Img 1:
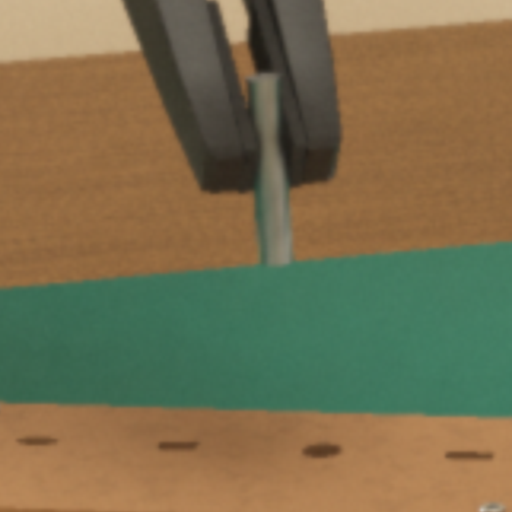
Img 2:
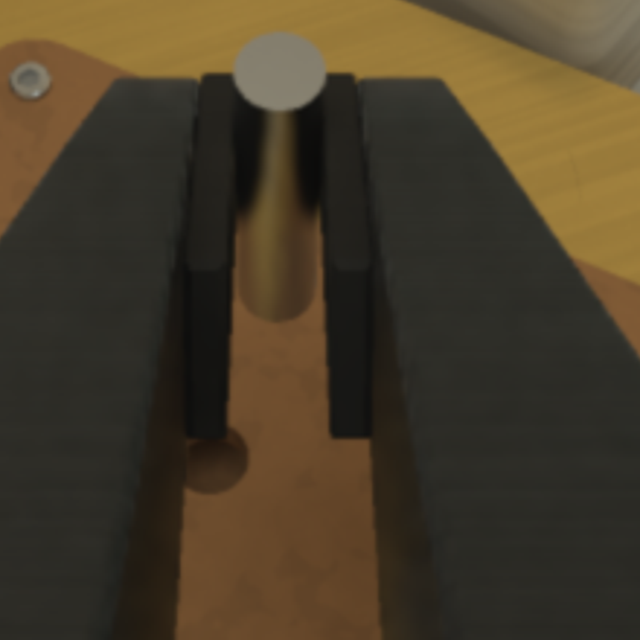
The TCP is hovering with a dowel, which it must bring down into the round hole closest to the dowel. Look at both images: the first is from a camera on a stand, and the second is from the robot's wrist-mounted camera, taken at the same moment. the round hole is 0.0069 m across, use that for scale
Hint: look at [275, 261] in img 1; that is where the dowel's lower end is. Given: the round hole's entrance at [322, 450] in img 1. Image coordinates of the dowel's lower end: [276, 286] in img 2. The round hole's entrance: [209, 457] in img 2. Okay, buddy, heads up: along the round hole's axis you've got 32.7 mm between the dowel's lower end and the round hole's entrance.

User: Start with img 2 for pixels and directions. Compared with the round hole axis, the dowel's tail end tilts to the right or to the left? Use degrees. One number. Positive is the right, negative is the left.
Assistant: 0

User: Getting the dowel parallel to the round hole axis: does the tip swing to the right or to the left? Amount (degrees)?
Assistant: 0 deg

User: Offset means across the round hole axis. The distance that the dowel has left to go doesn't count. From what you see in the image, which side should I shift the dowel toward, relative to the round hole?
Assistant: The left

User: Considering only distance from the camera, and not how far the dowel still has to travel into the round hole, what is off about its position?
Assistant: It is too close to the camera

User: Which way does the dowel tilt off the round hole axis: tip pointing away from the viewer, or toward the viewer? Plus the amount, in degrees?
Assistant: 1 deg away
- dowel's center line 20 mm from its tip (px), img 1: [267, 142]
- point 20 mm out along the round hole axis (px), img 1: [315, 333]
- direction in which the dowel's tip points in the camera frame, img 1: [0.07, 1.00, 0.05]
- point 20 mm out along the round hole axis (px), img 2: [203, 354]
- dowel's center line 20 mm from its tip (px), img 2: [278, 154]
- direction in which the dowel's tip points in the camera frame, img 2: [-0.01, 0.54, 0.84]
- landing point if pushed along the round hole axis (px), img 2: [277, 464]
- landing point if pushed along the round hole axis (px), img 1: [286, 453]
